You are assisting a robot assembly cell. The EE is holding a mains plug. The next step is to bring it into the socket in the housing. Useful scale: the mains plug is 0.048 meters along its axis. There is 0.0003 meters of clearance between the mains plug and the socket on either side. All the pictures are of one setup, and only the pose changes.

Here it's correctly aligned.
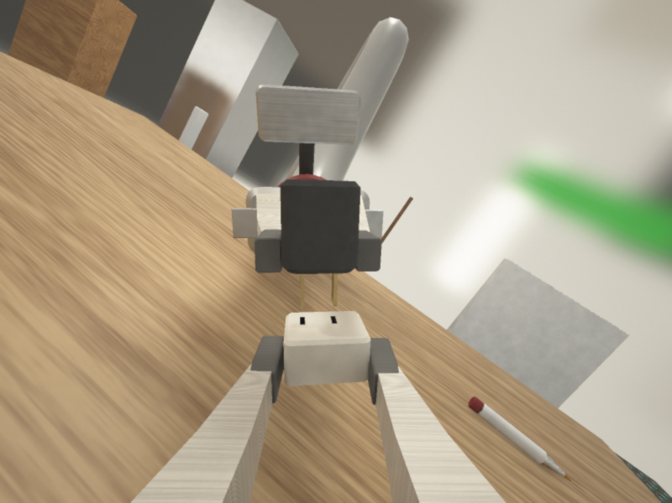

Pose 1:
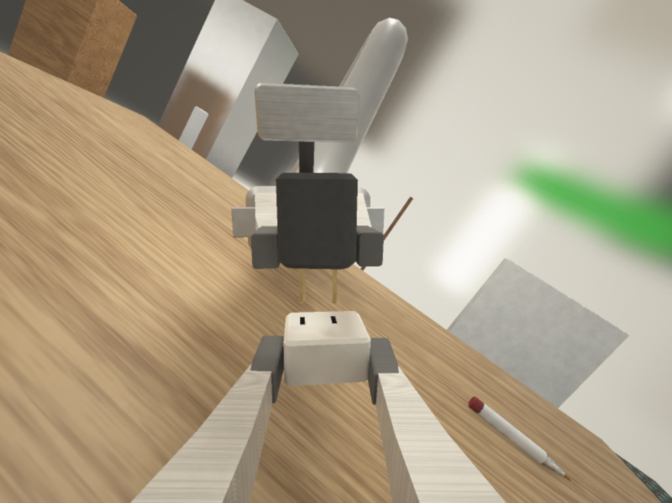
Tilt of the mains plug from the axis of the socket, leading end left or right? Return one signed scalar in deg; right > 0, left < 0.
+1

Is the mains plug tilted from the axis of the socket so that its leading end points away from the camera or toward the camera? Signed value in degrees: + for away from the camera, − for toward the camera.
-1

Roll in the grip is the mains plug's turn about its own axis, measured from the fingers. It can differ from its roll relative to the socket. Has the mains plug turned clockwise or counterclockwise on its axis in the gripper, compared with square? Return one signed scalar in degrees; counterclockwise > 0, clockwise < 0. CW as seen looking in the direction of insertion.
-9

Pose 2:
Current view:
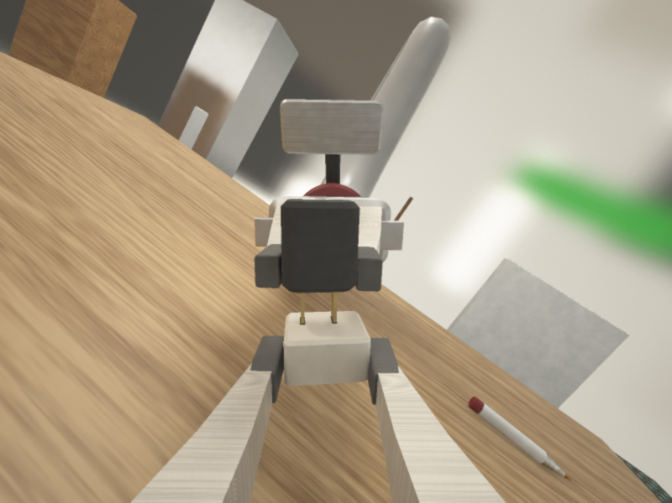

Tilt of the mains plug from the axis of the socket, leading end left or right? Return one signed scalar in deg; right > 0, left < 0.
0

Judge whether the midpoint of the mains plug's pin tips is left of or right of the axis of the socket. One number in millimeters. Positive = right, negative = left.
0.0

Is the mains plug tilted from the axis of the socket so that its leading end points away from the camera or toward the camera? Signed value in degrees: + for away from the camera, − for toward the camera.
0

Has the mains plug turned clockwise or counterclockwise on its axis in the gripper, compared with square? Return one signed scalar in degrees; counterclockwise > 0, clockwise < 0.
+8

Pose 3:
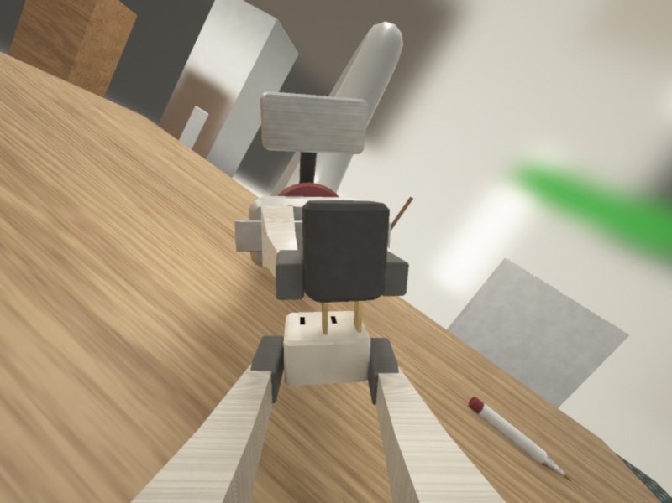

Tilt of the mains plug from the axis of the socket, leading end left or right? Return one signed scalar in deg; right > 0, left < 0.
0

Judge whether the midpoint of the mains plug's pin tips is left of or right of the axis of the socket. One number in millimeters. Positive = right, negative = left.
+9.1

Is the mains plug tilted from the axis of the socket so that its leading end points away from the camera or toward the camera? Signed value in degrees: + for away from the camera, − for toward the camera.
0

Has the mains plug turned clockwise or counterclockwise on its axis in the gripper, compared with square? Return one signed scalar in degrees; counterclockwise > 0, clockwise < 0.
0
